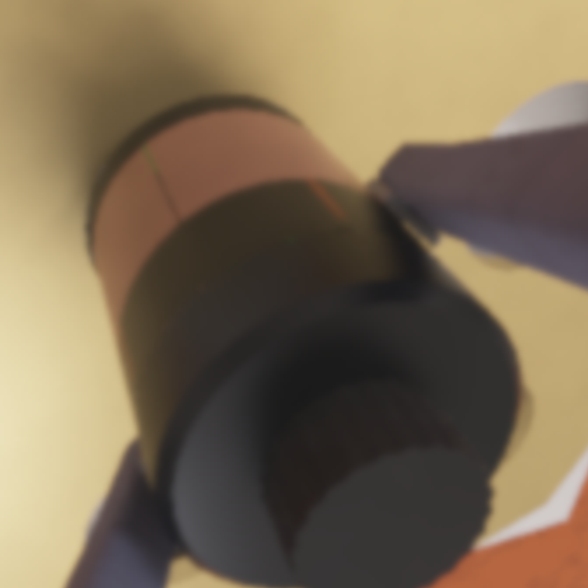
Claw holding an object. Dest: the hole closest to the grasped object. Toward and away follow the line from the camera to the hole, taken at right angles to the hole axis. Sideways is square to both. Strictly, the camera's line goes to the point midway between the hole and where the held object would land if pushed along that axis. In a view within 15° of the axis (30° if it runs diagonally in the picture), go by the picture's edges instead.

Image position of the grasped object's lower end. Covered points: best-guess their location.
(214, 213)

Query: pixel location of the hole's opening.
(213, 215)

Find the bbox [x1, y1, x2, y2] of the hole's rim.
[85, 94, 327, 321]

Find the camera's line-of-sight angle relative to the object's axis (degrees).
29

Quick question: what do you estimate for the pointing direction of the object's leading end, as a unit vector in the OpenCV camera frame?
[-0.30, -0.46, 0.84]

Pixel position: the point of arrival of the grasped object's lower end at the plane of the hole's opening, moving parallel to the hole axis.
(209, 206)

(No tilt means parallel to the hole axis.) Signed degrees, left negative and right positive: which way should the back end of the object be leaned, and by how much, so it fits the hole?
+3°

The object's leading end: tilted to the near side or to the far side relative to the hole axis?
far side

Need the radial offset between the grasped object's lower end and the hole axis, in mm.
2.5
